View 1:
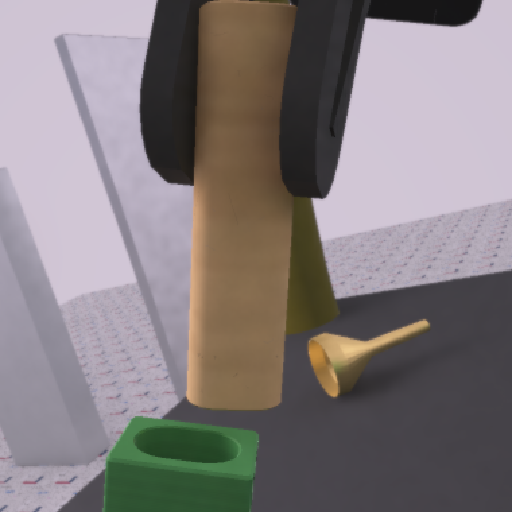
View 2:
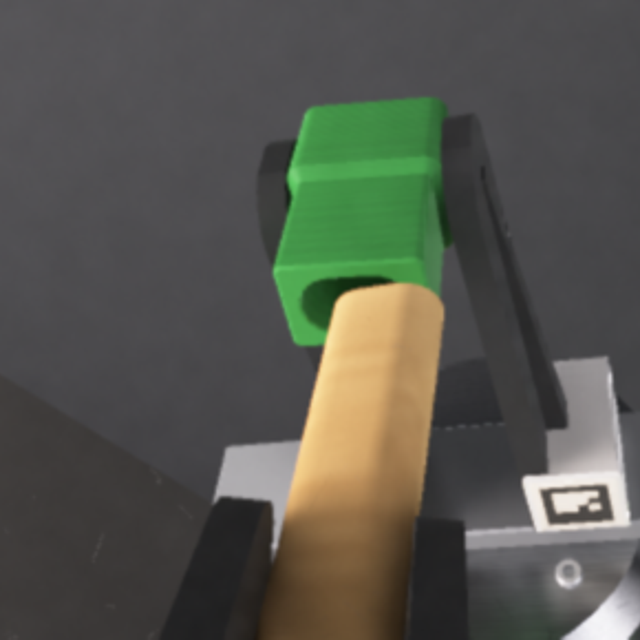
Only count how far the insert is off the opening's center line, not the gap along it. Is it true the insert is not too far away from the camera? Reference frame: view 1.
No

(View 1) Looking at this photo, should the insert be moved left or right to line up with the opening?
It should be moved left.

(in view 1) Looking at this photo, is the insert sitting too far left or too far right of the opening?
It's sitting too far right.

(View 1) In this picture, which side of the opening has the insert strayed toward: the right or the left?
It has strayed toward the right.

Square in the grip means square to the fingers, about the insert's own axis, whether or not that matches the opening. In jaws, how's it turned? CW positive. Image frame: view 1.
-22°

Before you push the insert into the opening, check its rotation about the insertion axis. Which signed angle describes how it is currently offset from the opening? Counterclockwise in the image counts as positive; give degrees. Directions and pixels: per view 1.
+10°

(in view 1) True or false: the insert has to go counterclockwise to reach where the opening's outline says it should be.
False.

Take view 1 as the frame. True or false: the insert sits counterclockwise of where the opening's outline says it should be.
True.

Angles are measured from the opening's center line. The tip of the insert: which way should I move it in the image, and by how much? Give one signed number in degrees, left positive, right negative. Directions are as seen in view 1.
3°

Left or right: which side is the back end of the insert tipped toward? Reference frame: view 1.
Left
